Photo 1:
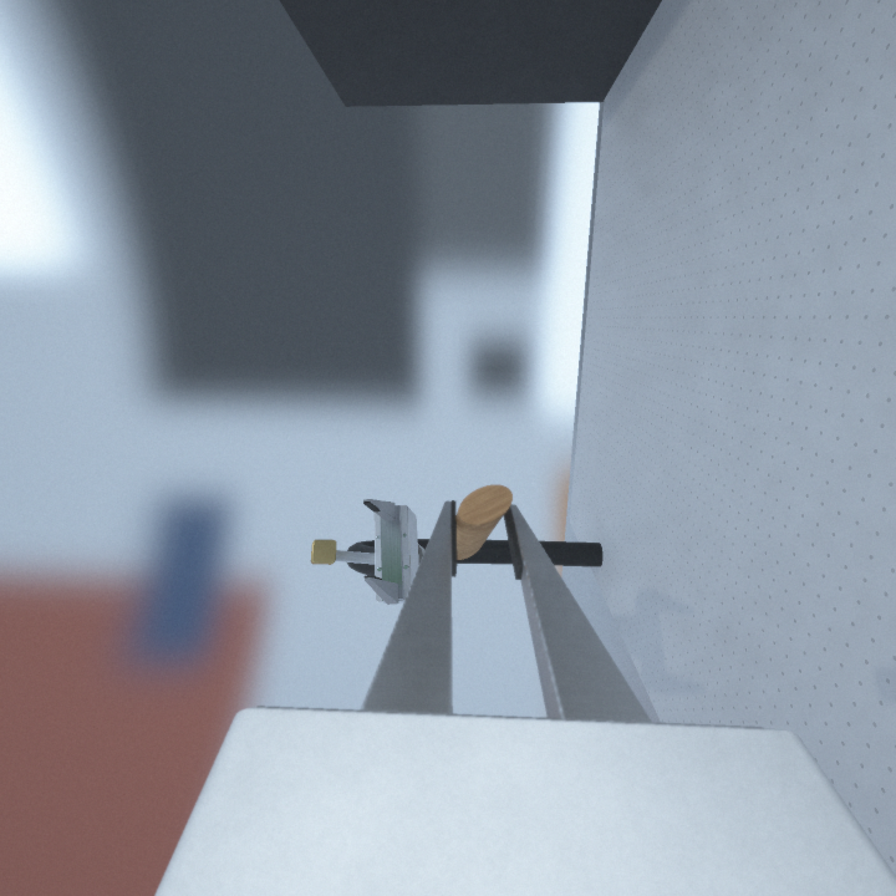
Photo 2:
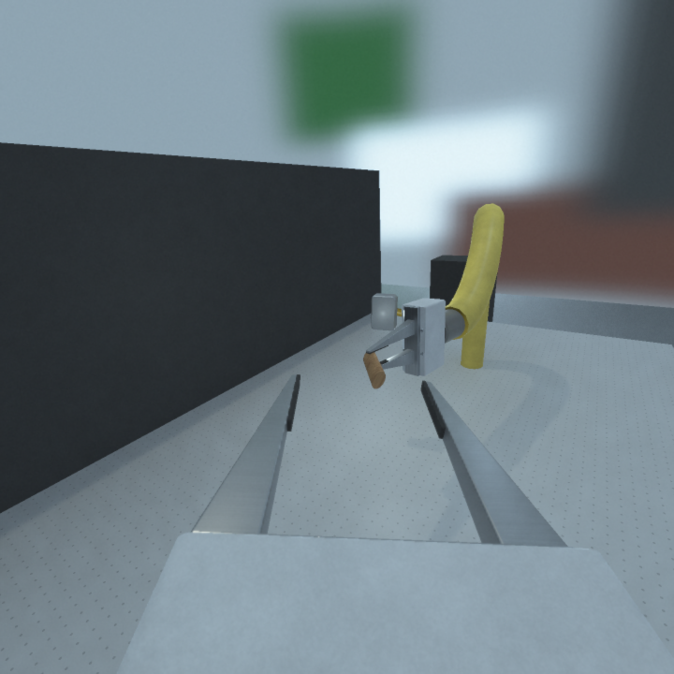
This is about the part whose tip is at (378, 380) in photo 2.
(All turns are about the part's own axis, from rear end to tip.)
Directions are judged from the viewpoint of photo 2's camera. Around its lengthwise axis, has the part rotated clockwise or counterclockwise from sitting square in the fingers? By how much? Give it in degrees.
Clockwise, 29°

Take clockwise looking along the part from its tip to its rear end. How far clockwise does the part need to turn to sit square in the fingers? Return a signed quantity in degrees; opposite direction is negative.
-29

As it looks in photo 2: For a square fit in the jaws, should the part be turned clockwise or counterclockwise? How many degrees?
Counterclockwise, 29°

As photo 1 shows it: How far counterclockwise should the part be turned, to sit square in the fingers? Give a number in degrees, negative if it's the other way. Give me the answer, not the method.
-29
